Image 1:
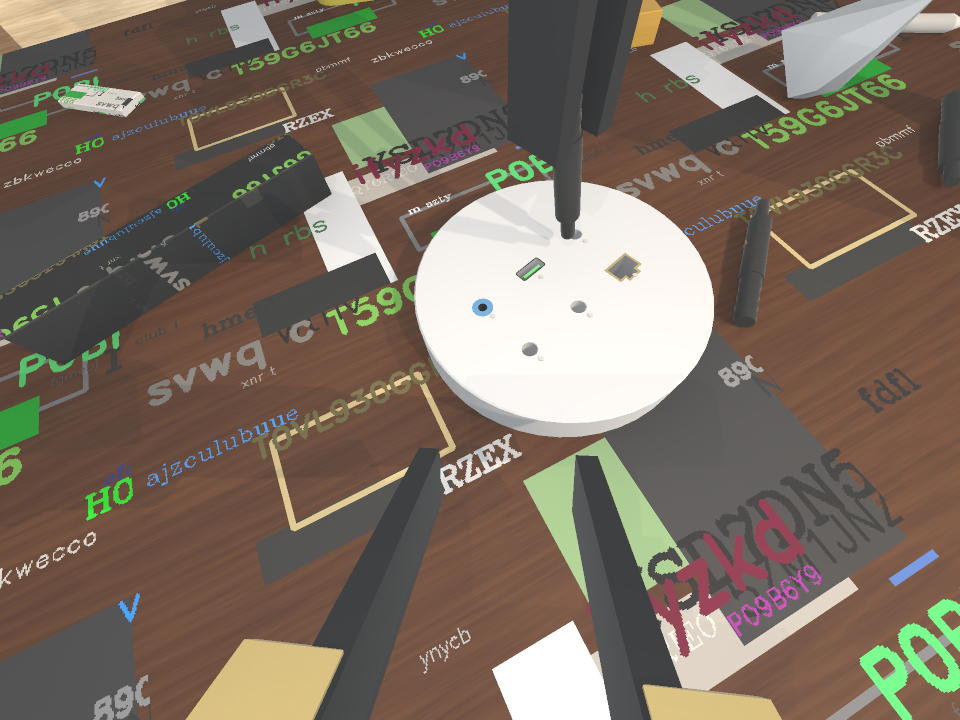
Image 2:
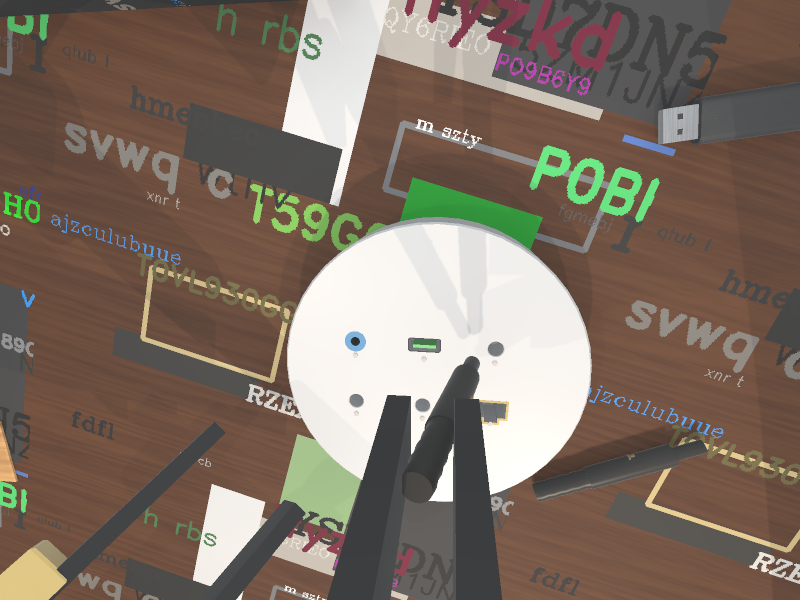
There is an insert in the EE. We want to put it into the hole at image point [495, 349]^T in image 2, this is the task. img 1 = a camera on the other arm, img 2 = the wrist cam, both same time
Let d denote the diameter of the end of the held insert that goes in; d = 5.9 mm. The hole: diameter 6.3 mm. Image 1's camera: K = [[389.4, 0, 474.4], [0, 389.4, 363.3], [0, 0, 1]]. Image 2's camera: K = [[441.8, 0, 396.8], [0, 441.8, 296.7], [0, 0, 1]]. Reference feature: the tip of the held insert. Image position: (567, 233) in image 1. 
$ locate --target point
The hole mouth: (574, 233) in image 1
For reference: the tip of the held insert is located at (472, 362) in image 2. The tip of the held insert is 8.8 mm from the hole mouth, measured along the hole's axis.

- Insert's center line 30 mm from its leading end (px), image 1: (567, 182)
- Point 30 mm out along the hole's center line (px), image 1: (587, 177)
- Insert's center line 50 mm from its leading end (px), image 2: (442, 429)
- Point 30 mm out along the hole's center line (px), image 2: (504, 383)
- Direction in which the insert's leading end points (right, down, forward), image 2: [0.33, -0.24, 0.91]
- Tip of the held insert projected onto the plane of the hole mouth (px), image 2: (471, 353)
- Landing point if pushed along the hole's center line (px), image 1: (564, 248)

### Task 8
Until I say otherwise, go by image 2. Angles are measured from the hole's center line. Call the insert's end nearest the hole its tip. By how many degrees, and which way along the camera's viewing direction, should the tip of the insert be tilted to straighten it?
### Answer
3° toward the camera

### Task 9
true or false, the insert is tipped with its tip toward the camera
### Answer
false

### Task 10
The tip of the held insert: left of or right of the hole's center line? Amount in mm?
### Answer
Left, 9.9 mm

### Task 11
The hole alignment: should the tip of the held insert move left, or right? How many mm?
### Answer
Right, 9.9 mm

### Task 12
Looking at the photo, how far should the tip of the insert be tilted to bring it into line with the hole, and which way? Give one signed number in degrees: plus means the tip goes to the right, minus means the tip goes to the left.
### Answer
-12°

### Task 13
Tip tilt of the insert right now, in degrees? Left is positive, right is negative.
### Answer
-12°
